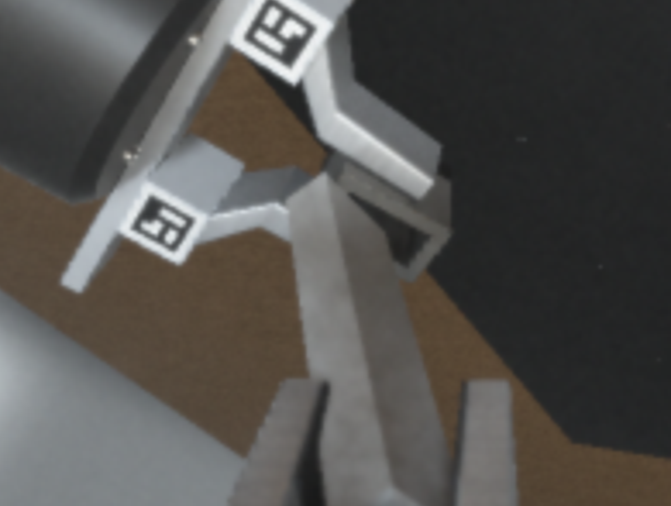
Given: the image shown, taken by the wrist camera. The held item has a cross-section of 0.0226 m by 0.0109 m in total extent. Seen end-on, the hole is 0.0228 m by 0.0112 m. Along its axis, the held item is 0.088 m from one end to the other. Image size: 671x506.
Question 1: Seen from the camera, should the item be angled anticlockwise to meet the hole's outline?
Yes

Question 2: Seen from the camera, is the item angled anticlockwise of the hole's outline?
No

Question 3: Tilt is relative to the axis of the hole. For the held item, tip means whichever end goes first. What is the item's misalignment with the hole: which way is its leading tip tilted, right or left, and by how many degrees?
Left, 13 degrees

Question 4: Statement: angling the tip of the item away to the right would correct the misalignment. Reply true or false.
true

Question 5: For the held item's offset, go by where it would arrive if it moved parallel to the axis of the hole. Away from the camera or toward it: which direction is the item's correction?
Away from the camera.

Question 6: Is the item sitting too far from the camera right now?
No

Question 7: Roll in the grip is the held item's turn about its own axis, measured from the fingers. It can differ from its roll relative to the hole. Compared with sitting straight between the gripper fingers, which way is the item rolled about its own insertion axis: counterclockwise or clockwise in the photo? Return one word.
counterclockwise

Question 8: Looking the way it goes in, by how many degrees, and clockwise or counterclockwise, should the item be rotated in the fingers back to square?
It should be rotated 31° clockwise back to square.

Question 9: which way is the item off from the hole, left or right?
left
